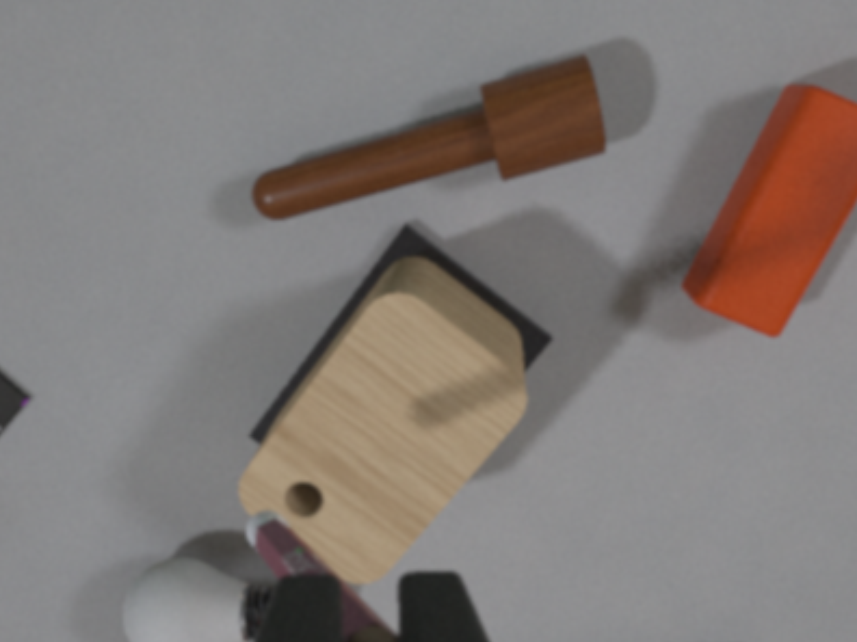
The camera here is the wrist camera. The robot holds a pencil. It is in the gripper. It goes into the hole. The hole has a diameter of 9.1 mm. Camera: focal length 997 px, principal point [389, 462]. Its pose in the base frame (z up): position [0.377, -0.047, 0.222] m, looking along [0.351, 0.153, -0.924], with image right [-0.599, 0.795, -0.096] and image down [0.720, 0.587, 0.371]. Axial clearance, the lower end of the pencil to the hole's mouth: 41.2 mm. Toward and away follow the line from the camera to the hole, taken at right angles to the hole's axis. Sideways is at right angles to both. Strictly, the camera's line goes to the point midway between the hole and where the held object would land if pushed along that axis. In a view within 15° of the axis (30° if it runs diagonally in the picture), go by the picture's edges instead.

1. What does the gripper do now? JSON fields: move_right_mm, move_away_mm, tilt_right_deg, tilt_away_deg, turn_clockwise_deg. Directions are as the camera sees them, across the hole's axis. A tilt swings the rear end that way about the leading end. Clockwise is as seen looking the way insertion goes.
{"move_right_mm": 4.9, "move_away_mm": 11.1, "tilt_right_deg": -14, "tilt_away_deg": 22, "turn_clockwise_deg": 0}

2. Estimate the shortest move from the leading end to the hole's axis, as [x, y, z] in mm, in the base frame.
[9.8, 7.2, 0.0]

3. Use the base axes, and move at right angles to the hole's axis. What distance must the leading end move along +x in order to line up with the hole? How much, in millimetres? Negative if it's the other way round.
10

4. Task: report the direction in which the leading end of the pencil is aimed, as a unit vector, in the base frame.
[0.41, -0.16, -0.90]

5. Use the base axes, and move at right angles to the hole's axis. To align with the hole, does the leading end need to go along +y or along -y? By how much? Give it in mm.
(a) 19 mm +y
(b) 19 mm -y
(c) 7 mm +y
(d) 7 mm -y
c

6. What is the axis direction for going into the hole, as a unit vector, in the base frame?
[0.00, 0.00, -1.00]

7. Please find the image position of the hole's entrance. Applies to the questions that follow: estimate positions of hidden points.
[304, 500]

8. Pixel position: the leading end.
[265, 528]

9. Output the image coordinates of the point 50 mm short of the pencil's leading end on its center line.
[322, 594]

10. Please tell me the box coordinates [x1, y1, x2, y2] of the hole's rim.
[285, 482, 322, 517]

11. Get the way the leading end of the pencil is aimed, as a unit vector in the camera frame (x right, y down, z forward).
[-0.28, -0.13, 0.95]

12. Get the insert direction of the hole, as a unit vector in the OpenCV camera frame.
[0.10, -0.37, 0.92]

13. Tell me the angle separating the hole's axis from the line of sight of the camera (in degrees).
26.2°

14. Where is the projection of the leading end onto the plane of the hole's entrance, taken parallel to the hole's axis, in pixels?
[302, 452]

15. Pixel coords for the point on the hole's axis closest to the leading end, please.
[267, 583]

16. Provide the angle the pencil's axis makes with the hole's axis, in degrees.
26.0°

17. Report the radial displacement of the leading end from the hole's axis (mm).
12 mm
